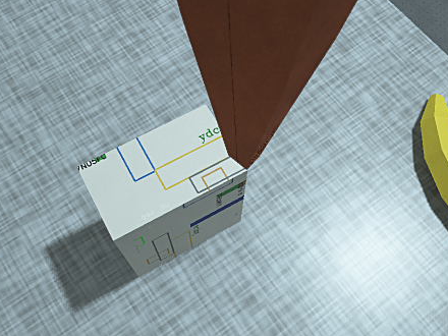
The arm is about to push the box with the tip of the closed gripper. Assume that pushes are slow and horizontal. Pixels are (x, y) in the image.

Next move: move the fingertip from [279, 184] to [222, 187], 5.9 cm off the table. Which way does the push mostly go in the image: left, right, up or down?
left

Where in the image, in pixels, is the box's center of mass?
[169, 197]

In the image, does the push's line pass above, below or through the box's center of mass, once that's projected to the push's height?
Through it

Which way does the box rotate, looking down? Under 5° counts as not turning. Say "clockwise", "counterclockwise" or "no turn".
no turn
